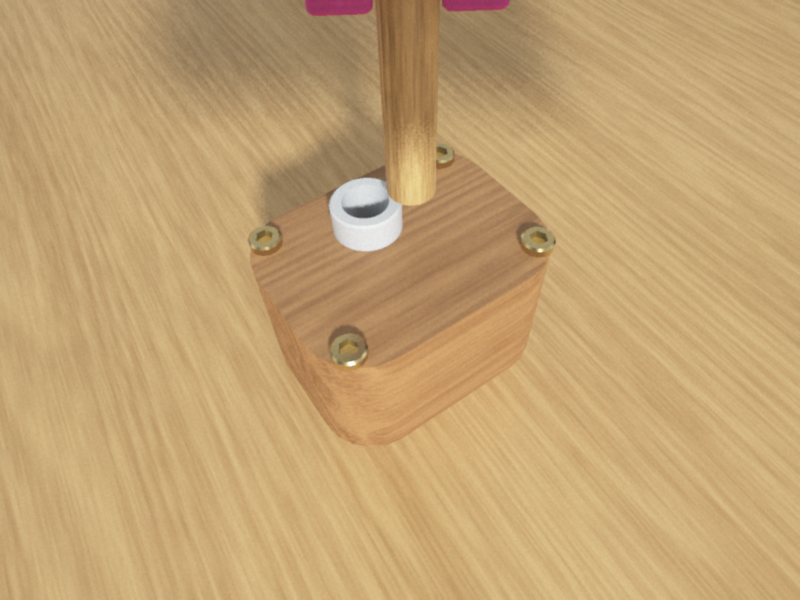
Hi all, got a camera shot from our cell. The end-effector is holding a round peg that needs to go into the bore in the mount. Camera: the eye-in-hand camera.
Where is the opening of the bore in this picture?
[365, 201]
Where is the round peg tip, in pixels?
[411, 188]
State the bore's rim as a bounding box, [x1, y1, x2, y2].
[341, 184, 389, 218]
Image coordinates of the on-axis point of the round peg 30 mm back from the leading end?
[407, 31]
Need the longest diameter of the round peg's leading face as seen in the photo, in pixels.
49 px
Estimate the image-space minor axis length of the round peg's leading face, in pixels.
33 px
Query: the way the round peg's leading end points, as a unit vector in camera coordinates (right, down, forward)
[0.03, 0.61, 0.79]
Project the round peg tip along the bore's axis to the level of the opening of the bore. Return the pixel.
[411, 203]
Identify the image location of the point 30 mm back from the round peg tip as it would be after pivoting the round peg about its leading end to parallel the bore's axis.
[408, 33]
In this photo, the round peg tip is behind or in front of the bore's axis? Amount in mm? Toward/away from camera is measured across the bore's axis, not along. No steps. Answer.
in front, 1.4 mm
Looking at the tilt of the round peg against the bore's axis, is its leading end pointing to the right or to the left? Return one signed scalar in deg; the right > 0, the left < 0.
0
